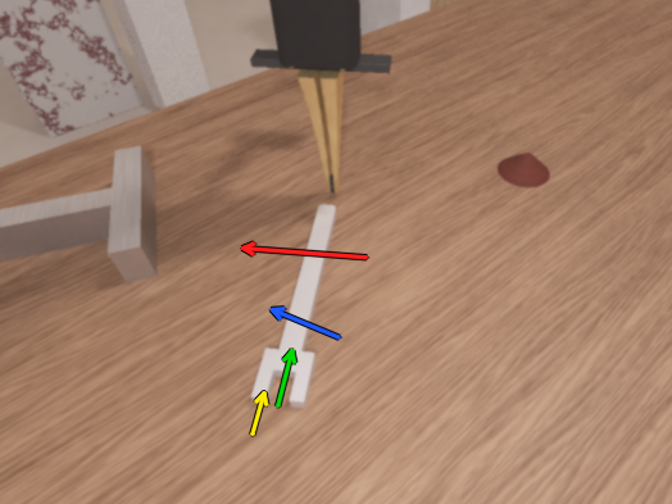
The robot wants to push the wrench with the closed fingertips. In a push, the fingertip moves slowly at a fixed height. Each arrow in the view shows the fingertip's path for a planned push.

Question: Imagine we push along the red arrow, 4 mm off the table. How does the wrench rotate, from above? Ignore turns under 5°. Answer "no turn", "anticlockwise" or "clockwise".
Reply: anticlockwise
